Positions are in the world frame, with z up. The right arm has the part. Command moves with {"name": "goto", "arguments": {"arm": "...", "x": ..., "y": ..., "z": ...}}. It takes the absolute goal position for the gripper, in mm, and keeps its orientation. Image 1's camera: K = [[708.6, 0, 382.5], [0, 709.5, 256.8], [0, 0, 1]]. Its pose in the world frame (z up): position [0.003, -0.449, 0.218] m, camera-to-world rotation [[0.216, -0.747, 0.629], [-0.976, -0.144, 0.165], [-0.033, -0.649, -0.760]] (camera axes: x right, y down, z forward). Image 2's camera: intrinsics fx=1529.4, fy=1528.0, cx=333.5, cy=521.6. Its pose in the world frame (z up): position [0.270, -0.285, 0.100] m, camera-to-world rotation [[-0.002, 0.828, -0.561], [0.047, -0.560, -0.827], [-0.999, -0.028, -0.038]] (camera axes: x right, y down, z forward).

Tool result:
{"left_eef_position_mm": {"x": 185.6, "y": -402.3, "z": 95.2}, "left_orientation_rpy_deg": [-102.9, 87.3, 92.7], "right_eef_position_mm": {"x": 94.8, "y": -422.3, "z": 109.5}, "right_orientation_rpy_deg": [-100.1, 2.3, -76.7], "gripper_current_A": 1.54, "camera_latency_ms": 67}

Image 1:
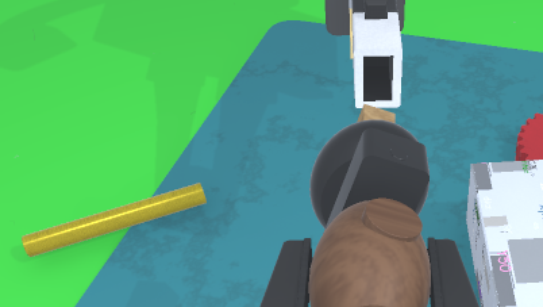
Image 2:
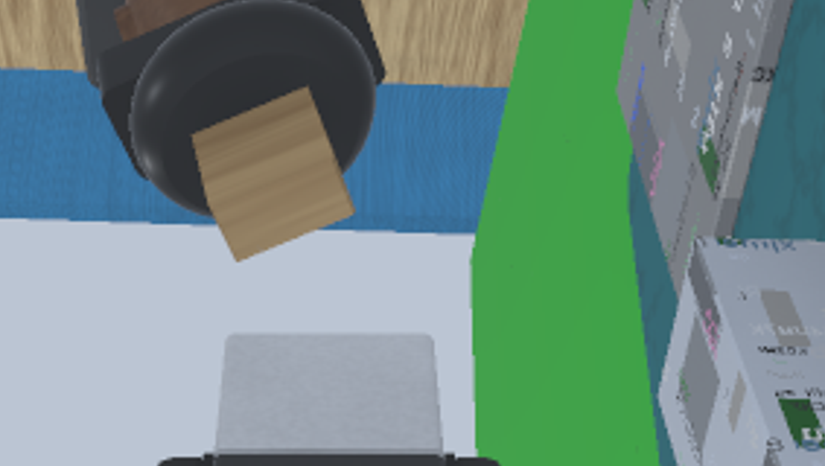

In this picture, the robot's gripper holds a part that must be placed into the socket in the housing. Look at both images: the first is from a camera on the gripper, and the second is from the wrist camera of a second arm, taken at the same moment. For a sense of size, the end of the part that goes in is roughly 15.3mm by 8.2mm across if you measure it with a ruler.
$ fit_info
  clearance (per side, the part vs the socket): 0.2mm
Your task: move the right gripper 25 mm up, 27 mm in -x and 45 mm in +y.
{"name": "goto", "arguments": {"arm": "right", "x": 67.8, "y": -377.3, "z": 134.5}}

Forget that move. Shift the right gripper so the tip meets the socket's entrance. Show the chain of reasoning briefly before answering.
Now at {"x": 94.8, "y": -422.3, "z": 109.5}
Move by {"x": 29.9, "y": 4.6, "z": -5.1}
x: 94.8 + 29.9 = 124.7
y: -422.3 + 4.6 = -417.7
z: 109.5 - 5.1 = 104.4
Answer: {"name": "goto", "arguments": {"arm": "right", "x": 124.7, "y": -417.7, "z": 104.4}}

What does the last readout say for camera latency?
67 ms
